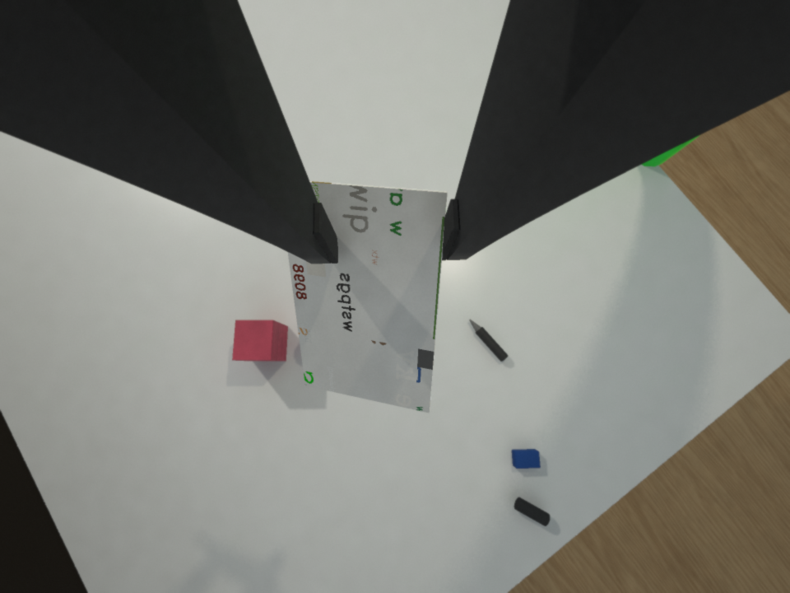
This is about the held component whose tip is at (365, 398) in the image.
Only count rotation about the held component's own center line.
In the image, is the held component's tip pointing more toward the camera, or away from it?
away

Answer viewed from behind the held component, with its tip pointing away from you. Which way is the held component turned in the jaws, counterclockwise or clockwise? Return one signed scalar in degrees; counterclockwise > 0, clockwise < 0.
-17

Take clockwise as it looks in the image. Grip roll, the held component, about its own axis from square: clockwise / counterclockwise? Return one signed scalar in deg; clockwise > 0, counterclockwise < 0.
17

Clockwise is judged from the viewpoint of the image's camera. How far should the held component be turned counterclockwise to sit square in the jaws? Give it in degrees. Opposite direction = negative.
17
